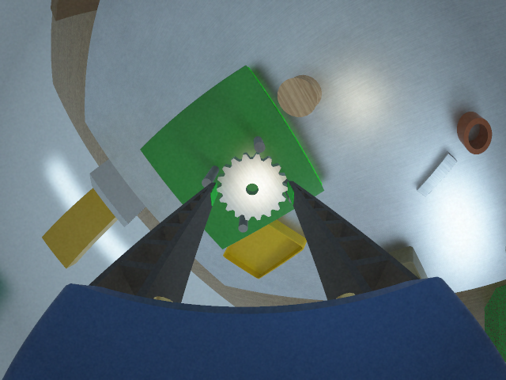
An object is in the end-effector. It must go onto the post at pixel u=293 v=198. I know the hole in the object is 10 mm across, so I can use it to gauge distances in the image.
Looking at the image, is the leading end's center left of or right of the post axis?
left

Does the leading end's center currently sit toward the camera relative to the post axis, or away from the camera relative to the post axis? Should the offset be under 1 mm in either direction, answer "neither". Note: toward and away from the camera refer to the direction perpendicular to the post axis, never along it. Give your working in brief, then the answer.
Leading end at (252,185), post at (293,198)
Gap along the axis ≈ 17.9 mm
Pushed straight on, it lands at (252,178)
Its miss has a component of 30.9 px toward the camera
Scale that way ≈ 1.0 px/mm
Offset = 30.9 / 1.0 = 30.9 mm
So: toward

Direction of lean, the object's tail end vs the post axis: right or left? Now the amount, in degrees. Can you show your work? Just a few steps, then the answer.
Leading end at (252,185)
10 mm back along its center line: (252,190)
If it were straight, that would be at (252,190)
The difference has a component of 0.3 px left
At about 1.28 px/mm, that's 0.3 / 1.28 = 0.2 mm
Its tail end leans asin(0.2 / 10) = 1° that way, so its leading end points right
So: left, 1°

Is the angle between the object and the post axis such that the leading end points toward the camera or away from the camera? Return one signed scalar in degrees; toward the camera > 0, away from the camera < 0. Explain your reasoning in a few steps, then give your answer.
If it were straight, the object would be seen about 20° from end-on
It's seen about 20° from end-on
Its tail end leans 20 - 20 = 0°
So: 0

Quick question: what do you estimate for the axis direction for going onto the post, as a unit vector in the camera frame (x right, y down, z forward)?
[-0.01, -0.37, 0.93]
